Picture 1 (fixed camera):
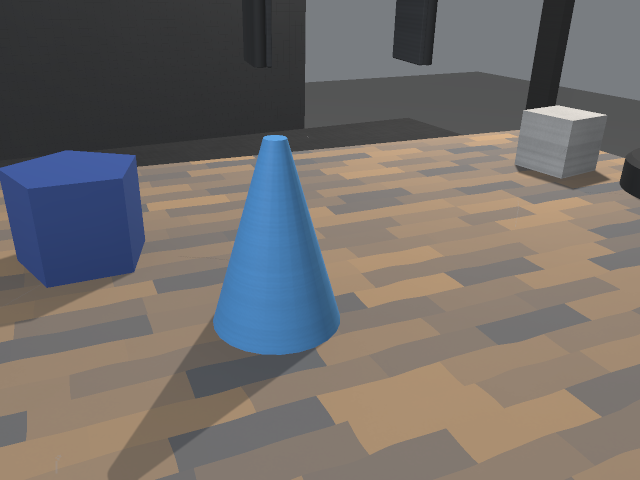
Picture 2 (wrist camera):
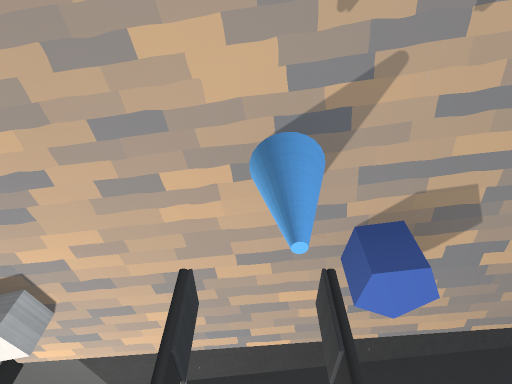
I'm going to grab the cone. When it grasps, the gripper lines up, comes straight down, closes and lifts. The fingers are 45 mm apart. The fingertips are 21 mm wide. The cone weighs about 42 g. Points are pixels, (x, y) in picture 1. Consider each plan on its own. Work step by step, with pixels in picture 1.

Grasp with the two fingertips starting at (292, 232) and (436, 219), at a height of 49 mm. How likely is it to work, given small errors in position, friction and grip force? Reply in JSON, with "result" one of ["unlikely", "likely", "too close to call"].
Way in: clear.
Between the pads: nothing. They close 14 mm to the side of it.
Answer: {"result": "unlikely"}

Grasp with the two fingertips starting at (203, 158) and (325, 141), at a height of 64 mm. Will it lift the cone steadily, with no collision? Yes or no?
Way in: clear.
The fingers overlap it by 4 mm from their tips.
Width at the pads: 9 mm
Once gripped, the pads press on it about 15° from head-on.
Weight: about 42 g
Center of mass: (276, 269), 0 mm horizontally from the middle of where it's gripped
The pads can hold that.
Answer: Yes

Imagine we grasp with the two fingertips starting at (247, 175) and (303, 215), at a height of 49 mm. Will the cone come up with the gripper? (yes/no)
Way in: clear.
The fingers overlap it by 18 mm from their tips.
Width at the pads: 17 mm
Once gripped, the pads press on it about 15° from head-on.
Weight: about 42 g
Center of mass: (276, 269), 0 mm horizontally from the middle of where it's gripped
The pads can hold that.
Answer: yes

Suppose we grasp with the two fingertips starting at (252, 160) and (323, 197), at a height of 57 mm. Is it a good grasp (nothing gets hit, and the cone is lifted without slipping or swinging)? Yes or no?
Way in: clear.
The fingers overlap it by 11 mm from their tips.
Width at the pads: 13 mm
Once gripped, the pads press on it about 15° from head-on.
Weight: about 42 g
Center of mass: (276, 269), 0 mm horizontally from the middle of where it's gripped
The pads can hold that.
Answer: Yes

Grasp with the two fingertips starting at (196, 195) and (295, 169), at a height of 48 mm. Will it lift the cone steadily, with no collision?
Way in: clear.
The fingers overlap it by 6 mm from their tips.
They only catch its edge, so the first finger pushes it aside.
Answer: No

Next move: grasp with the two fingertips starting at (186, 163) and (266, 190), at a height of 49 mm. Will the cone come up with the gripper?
Way in: a finger hits the cone at (263, 138).
Answer: No.

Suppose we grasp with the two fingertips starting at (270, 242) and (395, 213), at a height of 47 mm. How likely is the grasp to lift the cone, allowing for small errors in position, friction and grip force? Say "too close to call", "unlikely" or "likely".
Way in: clear.
Between the pads: nothing. They close 12 mm to the side of it.
Answer: unlikely
